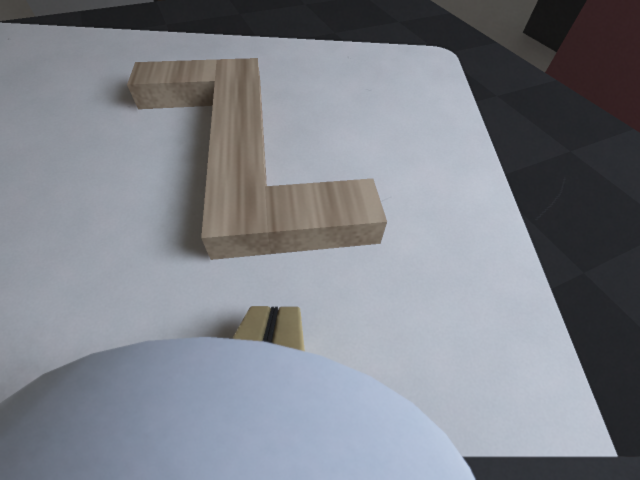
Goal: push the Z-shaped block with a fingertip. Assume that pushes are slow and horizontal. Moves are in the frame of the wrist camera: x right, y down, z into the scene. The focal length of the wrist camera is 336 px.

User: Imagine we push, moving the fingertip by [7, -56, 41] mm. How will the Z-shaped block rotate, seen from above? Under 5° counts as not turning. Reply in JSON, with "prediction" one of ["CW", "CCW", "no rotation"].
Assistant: {"prediction": "CCW"}
